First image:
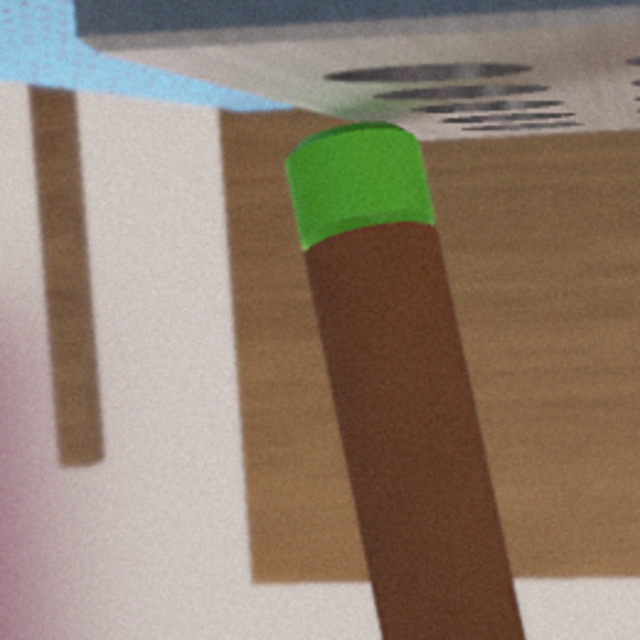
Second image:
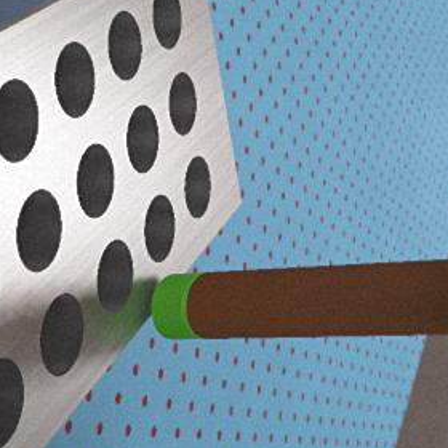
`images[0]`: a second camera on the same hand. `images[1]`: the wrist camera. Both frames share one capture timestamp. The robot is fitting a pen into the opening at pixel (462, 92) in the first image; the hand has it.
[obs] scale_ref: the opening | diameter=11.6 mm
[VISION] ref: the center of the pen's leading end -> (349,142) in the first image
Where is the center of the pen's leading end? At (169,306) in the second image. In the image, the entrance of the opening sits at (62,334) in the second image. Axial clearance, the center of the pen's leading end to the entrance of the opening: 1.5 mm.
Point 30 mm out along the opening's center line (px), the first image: (489,550)
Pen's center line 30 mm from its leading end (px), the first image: (425,502)
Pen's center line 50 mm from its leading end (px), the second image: (418,297)
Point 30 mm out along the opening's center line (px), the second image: (258,335)
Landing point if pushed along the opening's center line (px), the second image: (161,306)
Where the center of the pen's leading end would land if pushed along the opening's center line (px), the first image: (348,123)
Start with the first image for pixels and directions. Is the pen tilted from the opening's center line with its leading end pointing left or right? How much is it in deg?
Left, 8.2 degrees
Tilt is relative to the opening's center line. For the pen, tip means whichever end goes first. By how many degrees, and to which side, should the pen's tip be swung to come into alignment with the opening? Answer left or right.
8.2 degrees, right
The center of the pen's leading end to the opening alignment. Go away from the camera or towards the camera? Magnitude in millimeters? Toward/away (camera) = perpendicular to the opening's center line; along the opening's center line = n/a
Towards, 30.1 mm
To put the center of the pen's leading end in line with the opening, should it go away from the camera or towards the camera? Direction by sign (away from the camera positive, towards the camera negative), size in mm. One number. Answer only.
-30.1
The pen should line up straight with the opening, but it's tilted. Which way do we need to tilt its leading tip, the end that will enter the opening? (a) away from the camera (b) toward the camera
b
